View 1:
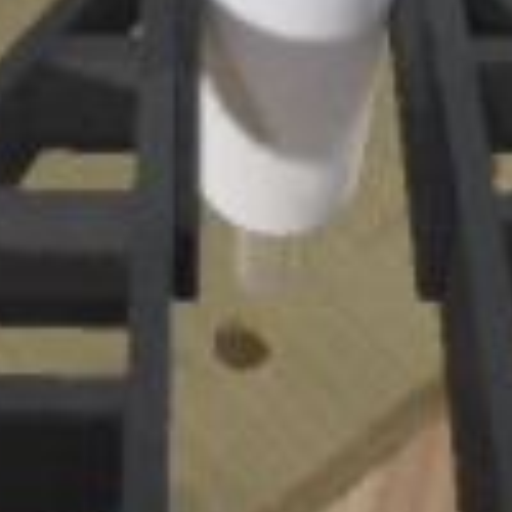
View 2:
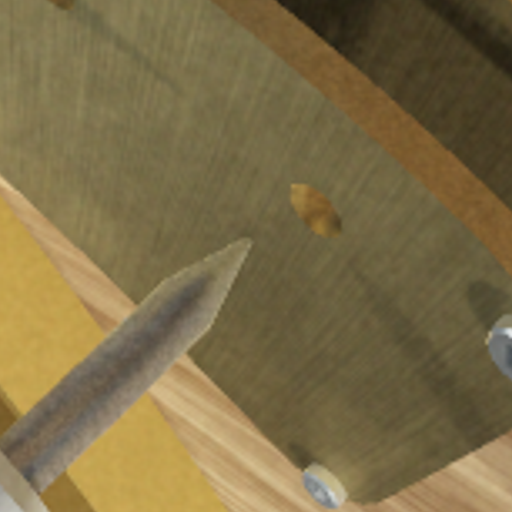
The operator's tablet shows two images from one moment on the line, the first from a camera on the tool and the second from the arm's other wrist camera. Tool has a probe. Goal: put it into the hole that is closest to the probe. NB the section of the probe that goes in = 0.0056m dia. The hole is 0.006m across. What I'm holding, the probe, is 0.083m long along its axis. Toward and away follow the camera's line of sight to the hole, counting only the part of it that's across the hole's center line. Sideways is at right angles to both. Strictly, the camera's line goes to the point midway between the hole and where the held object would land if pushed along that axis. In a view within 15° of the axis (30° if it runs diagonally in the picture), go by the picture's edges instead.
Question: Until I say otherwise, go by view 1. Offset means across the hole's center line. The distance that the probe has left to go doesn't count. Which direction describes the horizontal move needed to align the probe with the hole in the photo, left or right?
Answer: Left
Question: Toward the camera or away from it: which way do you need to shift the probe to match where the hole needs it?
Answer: Toward
